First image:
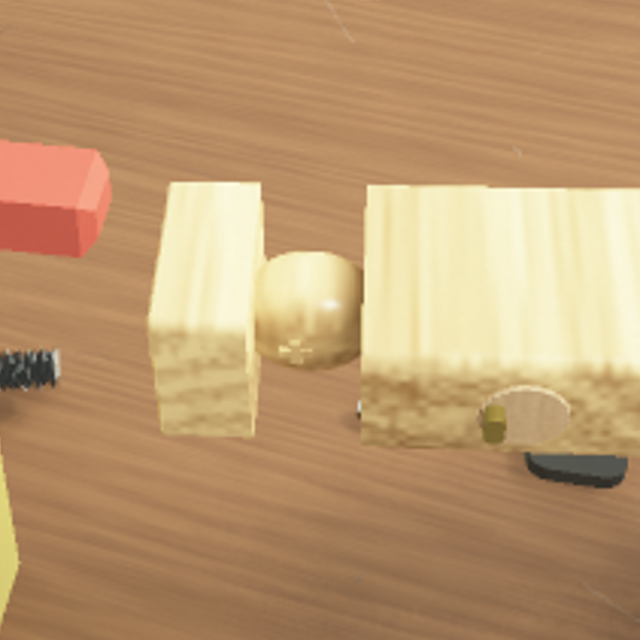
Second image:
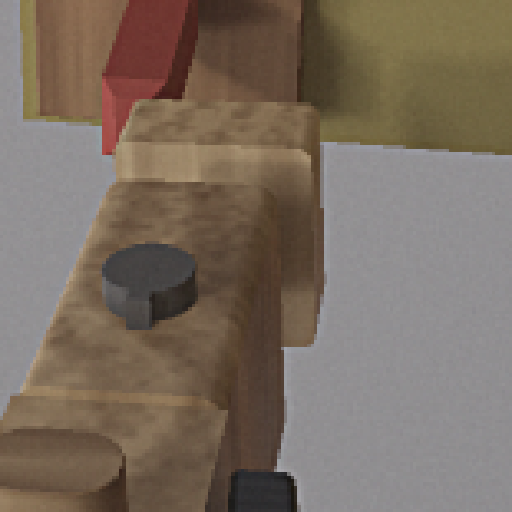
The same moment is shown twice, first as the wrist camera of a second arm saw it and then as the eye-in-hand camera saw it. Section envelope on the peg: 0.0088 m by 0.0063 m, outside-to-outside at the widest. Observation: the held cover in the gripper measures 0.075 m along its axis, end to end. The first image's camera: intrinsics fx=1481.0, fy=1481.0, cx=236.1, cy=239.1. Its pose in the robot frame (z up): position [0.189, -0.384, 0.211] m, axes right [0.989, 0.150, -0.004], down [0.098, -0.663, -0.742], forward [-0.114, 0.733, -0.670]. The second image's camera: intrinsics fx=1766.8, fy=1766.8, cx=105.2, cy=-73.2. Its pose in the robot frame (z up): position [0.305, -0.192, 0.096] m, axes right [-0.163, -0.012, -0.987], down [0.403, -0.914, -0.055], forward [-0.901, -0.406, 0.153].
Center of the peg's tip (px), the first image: (103, 204)
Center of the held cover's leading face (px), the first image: (166, 307)
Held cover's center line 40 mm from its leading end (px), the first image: (577, 318)
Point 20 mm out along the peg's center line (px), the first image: (309, 225)
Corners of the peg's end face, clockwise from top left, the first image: (109, 171), (111, 198), (98, 238), (95, 211)
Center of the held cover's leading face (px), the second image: (229, 196)
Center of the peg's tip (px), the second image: (132, 126)
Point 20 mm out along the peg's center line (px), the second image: (97, 243)
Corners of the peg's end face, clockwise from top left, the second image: (114, 97), (150, 100), (150, 154), (115, 151)
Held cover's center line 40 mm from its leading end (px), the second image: (151, 464)
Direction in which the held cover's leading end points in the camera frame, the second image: [0.20, -0.34, 0.92]
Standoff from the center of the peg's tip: 6.3 mm
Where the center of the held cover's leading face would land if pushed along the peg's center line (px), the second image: (236, 160)
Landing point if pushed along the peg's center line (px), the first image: (103, 300)
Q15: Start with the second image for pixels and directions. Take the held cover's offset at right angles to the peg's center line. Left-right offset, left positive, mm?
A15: -10.4 mm
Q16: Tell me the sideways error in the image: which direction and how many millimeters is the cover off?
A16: Right, 10.4 mm
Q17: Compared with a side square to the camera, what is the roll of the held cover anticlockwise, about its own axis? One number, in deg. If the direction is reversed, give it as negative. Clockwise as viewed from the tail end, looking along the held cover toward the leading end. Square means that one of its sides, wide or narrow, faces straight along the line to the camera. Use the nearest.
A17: 16.7
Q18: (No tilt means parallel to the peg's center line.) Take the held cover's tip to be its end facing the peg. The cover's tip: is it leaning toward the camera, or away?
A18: away
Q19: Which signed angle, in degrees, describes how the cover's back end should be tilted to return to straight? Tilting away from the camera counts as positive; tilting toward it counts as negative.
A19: +3.2°
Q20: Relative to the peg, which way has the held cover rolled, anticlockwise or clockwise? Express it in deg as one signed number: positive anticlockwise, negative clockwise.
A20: 3.7
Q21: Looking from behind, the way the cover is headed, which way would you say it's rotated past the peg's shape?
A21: Counterclockwise.
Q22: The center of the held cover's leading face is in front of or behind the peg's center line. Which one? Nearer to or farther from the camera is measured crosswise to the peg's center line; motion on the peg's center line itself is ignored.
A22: Behind
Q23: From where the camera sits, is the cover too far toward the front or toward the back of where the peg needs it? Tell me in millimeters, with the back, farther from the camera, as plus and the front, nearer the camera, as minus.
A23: +1.0 mm
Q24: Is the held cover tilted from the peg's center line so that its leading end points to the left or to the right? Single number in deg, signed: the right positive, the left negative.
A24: 3.1
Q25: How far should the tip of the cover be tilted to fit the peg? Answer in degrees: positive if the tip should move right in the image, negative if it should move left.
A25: -3.1°
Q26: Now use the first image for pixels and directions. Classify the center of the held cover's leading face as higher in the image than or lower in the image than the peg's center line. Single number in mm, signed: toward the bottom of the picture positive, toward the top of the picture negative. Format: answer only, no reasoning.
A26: 9.3
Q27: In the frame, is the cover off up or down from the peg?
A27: down
